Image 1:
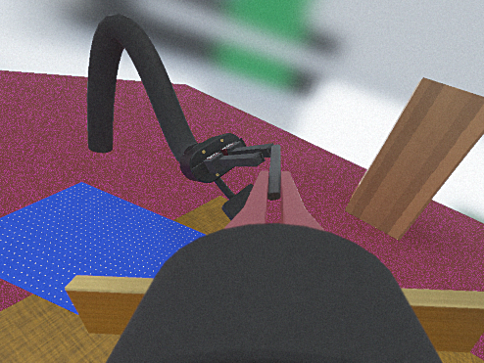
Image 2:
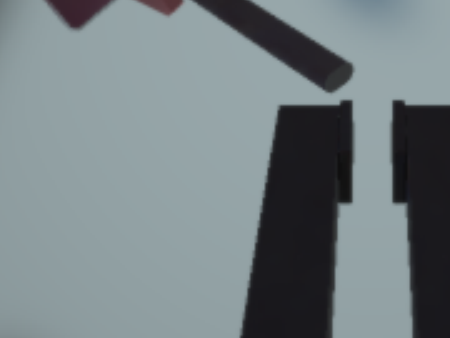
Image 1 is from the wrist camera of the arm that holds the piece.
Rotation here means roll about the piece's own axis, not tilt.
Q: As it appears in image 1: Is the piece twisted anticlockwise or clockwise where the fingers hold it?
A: Anticlockwise
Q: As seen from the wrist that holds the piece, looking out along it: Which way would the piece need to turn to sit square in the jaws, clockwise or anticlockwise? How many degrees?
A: Clockwise, 13°
